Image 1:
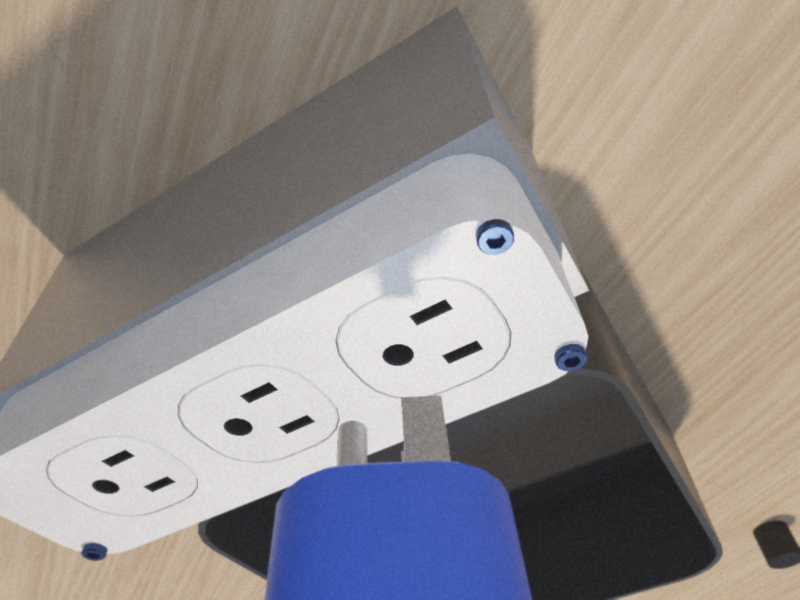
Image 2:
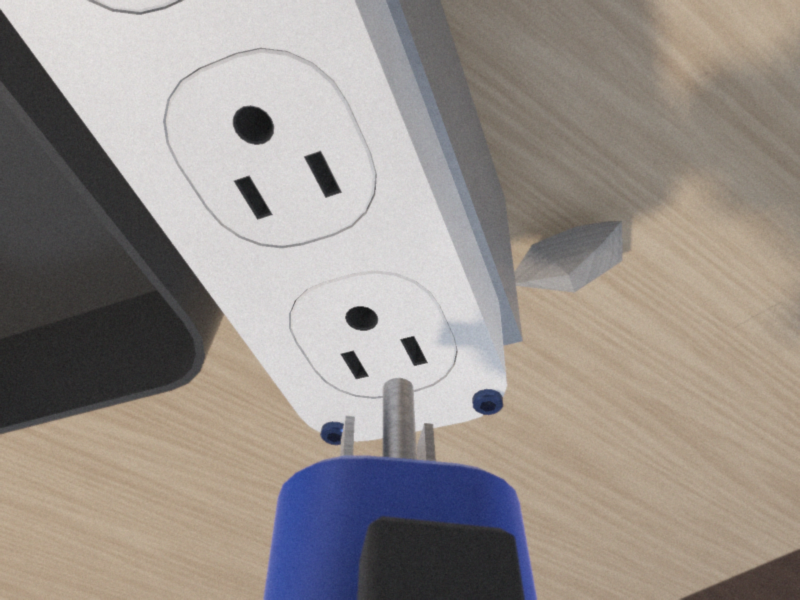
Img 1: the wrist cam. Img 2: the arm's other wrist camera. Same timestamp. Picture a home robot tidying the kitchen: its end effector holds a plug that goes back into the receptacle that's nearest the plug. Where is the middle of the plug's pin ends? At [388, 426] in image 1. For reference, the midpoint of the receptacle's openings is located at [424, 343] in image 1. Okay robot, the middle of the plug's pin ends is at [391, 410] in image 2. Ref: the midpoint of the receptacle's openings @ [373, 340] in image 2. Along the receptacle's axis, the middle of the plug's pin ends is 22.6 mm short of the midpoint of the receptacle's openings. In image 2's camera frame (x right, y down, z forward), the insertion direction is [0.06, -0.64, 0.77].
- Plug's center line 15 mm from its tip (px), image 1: [392, 506]
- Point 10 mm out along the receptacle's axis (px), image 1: [427, 382]
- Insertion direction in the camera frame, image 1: [-0.04, -0.66, 0.75]
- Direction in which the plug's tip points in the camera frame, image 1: [-0.05, -0.59, 0.80]
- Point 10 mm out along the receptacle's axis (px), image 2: [368, 378]
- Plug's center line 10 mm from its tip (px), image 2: [392, 464]
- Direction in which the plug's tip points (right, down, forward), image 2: [-0.02, -0.66, 0.75]
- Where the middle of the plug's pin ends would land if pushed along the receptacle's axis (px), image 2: [400, 315]
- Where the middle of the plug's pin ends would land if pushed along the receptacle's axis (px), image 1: [385, 329]

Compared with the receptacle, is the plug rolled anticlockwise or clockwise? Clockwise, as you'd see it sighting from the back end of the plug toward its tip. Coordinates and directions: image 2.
Clockwise

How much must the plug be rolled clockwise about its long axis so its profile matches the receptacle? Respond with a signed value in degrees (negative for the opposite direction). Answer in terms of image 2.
-31

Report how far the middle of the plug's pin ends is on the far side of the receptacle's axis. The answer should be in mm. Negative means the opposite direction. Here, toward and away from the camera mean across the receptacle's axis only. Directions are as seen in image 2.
-7

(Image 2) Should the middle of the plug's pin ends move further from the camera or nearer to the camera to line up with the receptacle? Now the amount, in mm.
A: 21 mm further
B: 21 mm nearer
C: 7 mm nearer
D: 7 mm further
D

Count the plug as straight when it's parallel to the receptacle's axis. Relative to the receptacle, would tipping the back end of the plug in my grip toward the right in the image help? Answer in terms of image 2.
No

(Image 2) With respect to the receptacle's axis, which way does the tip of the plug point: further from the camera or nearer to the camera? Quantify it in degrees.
1° nearer

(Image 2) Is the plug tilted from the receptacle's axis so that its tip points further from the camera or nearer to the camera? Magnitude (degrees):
1° nearer

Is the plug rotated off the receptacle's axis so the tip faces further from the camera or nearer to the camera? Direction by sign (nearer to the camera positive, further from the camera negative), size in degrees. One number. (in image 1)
-5

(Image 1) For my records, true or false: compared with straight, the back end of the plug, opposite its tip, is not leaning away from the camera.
True
